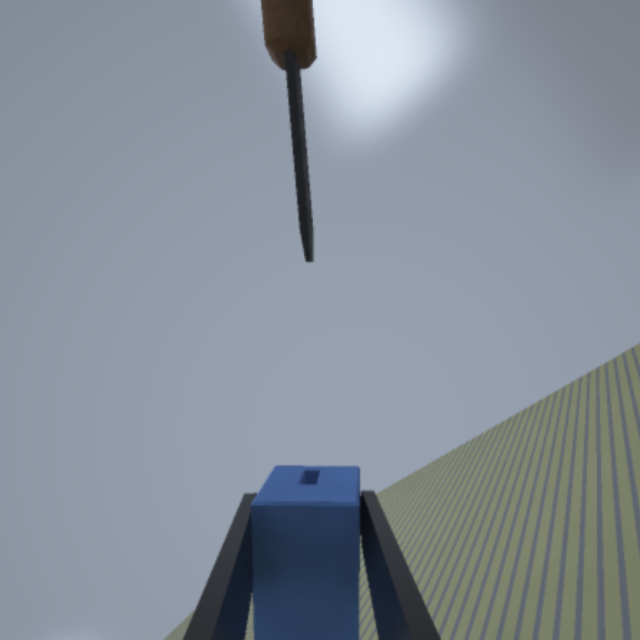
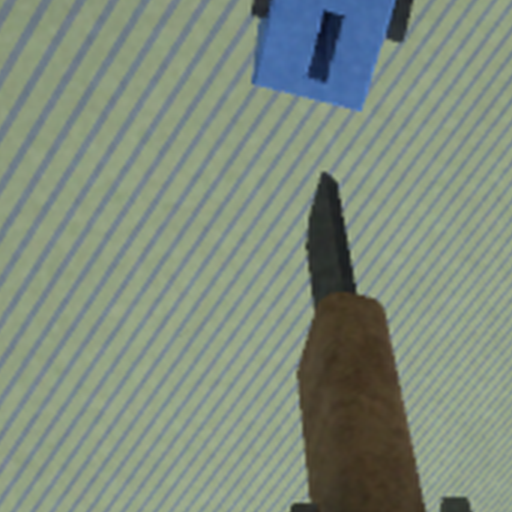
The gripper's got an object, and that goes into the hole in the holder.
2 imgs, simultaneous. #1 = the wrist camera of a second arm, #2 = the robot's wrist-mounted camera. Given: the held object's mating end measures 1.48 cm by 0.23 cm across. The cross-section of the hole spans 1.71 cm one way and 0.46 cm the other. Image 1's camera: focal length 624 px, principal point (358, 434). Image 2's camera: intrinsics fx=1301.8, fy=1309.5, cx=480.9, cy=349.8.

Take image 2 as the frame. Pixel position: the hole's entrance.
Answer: (324, 47)

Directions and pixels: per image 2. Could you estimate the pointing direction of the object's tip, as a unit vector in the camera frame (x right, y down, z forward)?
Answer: [-0.17, -0.58, 0.80]

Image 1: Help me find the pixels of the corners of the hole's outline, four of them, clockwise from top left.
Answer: (305, 469), (320, 469), (316, 484), (299, 483)

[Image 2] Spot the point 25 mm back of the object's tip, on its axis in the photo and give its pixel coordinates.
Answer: (328, 261)

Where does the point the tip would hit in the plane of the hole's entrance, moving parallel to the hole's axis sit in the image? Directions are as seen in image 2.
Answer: (322, 55)

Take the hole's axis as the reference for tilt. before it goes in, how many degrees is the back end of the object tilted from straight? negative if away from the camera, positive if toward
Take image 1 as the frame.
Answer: +4°

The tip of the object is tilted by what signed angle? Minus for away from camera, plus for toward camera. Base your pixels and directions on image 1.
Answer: -4°

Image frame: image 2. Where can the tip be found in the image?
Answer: (318, 193)

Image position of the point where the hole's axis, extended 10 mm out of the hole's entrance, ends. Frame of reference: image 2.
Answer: (324, 67)

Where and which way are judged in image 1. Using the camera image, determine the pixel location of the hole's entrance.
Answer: (310, 476)

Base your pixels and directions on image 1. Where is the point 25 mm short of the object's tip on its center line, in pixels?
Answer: (301, 162)

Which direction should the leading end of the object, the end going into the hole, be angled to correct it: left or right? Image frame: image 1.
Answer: left

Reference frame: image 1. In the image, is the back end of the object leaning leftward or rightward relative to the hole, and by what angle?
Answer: Leftward, 4°

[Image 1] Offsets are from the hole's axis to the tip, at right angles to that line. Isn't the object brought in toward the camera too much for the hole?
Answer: No

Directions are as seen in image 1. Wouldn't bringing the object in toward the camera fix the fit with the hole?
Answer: Yes

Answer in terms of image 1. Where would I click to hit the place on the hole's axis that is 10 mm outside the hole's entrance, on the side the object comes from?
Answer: (310, 441)

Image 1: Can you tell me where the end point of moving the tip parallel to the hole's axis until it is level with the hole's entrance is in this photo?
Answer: (311, 474)

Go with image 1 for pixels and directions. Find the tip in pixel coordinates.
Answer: (309, 262)

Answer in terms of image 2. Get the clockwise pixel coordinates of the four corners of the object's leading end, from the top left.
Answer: (321, 171), (327, 172), (314, 215), (309, 214)

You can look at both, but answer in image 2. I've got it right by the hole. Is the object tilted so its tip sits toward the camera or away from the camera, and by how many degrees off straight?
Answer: Tip away from the camera, 3°
